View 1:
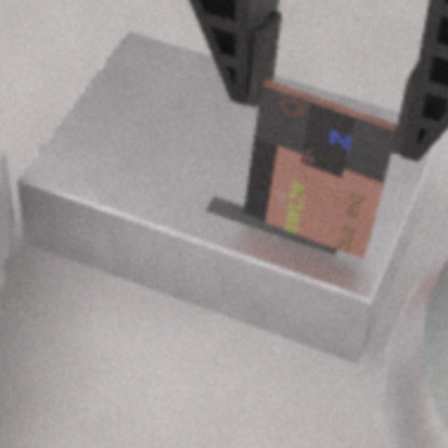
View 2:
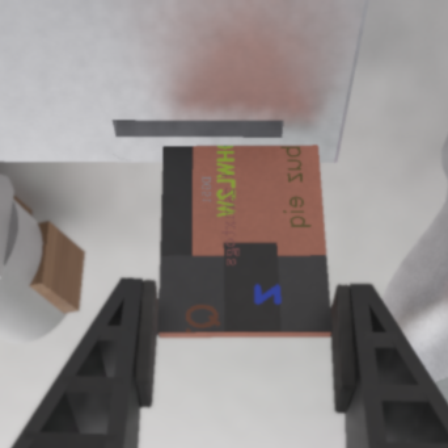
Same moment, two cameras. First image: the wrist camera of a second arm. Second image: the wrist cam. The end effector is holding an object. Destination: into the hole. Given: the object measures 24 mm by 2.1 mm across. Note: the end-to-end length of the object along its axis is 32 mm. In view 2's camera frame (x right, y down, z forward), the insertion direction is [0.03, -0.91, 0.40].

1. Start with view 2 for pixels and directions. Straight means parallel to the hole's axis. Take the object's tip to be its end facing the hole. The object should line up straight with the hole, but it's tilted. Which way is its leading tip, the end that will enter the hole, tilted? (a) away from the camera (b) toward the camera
a
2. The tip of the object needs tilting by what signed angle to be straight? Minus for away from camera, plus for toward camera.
+3.0°
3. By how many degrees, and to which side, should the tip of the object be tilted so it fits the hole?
1.7° to the right
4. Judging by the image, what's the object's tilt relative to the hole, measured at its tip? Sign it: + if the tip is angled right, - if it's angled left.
-1.7°
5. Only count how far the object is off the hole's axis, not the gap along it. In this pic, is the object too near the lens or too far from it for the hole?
Too far
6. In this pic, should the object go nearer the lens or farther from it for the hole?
Nearer
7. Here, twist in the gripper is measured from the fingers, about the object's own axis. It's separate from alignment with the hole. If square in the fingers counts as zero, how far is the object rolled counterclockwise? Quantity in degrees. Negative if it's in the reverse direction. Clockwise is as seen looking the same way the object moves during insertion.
0.0
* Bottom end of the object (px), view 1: (304, 233)
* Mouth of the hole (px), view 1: (273, 224)
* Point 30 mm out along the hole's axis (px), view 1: (284, 110)
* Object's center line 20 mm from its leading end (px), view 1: (319, 155)
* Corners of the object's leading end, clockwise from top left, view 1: (247, 207), (367, 252), (363, 260), (242, 214)
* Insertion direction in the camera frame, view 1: [0.00, 0.69, 0.73]
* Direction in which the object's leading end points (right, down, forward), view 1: [-0.05, 0.71, 0.70]
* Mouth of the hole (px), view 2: (198, 128)
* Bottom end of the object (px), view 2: (240, 148)
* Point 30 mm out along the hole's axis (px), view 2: (191, 305)
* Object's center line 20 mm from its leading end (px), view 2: (243, 260)
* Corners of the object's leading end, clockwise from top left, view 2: (162, 144), (318, 143), (316, 152), (163, 153)
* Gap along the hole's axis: 2.5 mm
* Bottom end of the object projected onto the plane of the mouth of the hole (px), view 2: (240, 135)
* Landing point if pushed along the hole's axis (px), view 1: (303, 241)
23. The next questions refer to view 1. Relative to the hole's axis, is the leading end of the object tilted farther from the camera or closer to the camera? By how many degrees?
2.3° closer
